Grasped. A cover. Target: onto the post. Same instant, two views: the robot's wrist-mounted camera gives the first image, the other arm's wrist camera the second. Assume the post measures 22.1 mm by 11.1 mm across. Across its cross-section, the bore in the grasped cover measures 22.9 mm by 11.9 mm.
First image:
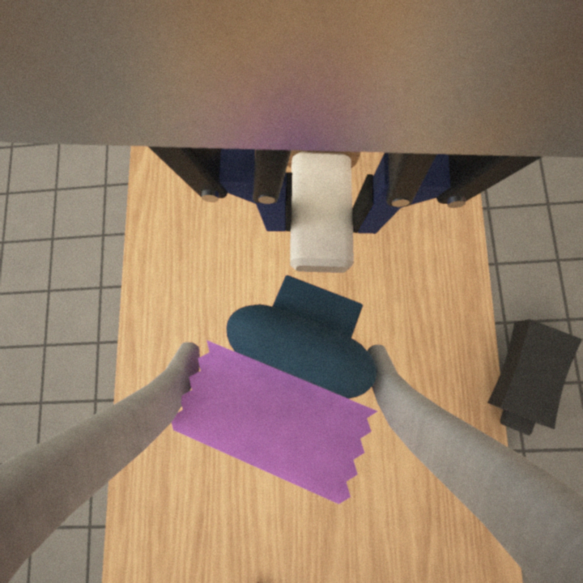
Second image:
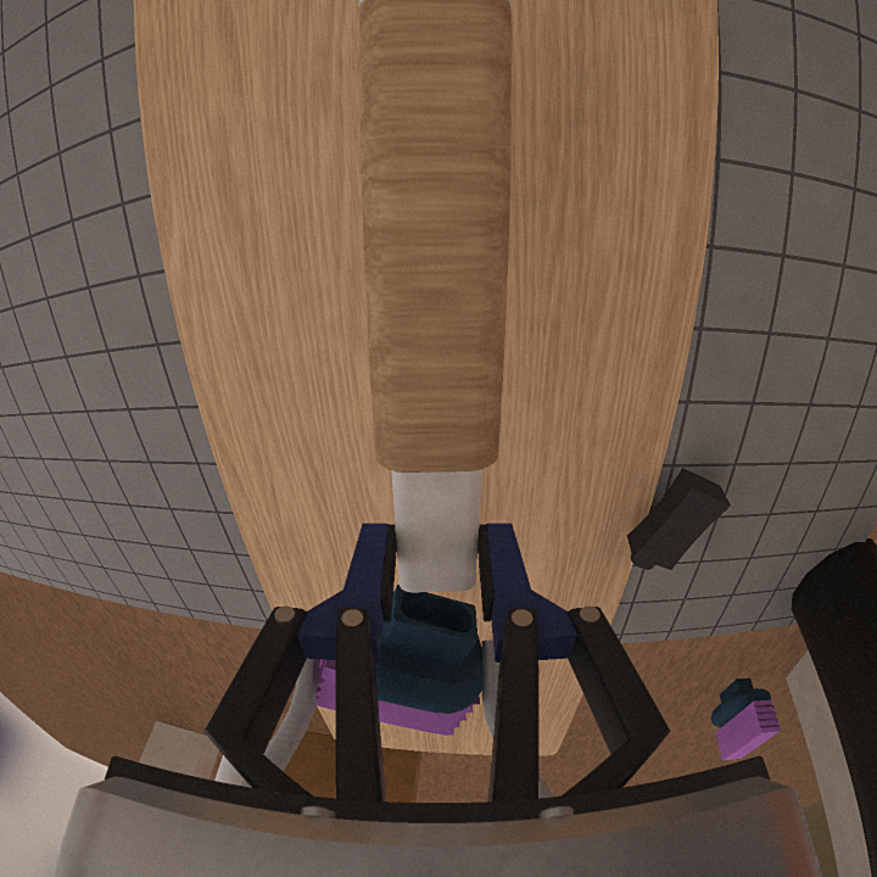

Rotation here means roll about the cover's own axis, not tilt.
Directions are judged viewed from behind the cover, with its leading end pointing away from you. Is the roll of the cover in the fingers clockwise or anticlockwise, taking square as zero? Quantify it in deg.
0 degrees
